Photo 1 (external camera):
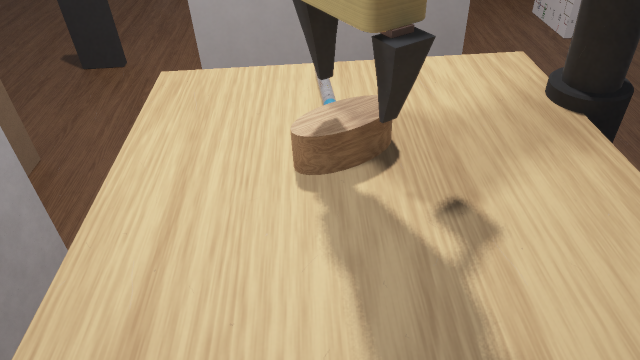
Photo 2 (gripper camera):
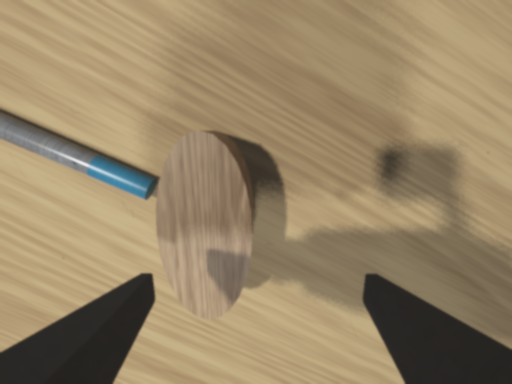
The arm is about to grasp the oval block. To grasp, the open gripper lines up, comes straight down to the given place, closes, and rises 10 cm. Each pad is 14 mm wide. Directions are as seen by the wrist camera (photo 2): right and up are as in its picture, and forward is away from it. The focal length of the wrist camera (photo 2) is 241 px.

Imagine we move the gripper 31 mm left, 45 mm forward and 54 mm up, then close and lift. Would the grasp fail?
No
